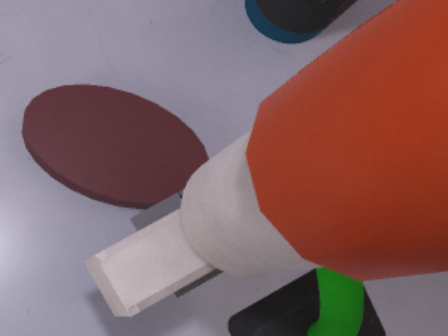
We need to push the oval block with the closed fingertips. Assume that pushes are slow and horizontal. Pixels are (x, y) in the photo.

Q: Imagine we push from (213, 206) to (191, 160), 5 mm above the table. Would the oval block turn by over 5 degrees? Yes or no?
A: Yes
